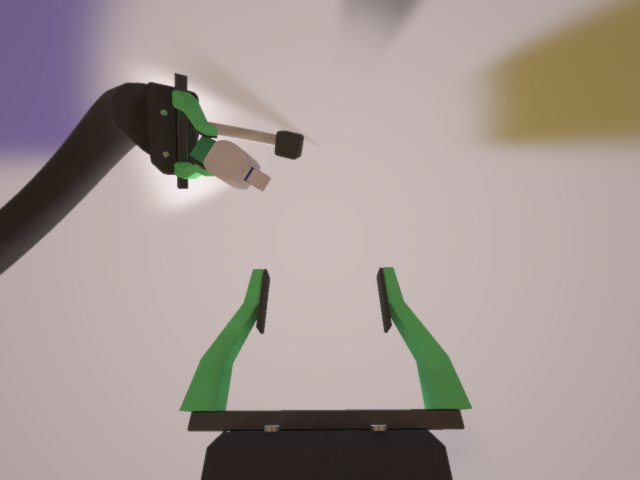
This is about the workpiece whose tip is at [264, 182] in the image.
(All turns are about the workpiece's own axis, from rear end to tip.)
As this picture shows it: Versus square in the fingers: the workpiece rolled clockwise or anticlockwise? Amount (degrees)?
31 degrees clockwise
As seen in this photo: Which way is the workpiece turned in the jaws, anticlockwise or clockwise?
Clockwise
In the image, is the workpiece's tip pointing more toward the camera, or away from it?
Toward
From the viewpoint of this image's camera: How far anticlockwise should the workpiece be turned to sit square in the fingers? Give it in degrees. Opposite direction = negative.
+31
